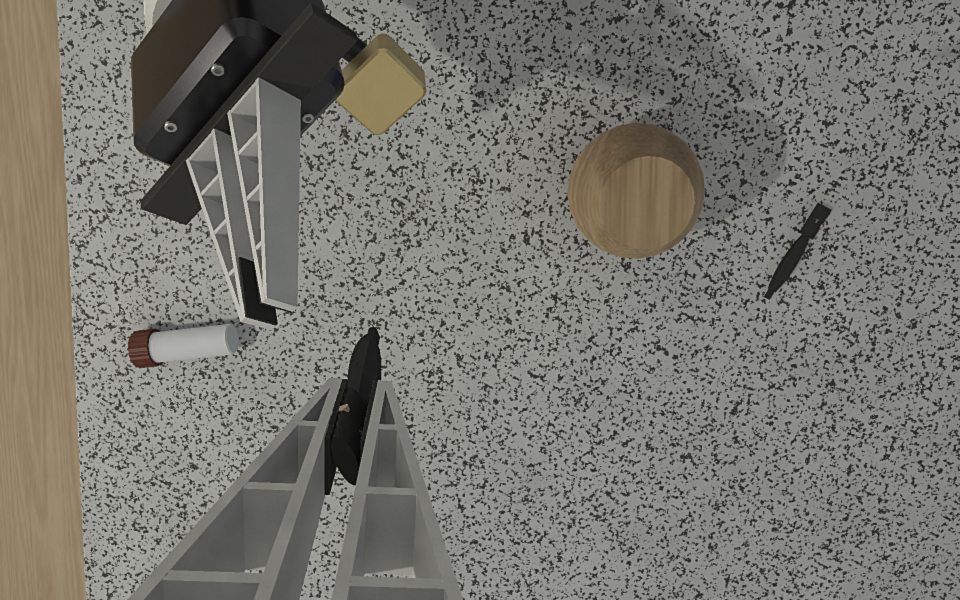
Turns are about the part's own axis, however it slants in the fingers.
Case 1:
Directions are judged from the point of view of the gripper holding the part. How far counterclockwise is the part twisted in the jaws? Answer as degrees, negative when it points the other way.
23
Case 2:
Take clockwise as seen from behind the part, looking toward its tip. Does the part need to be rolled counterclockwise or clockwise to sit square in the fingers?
clockwise
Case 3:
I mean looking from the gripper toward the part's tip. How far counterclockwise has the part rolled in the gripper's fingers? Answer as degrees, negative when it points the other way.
23
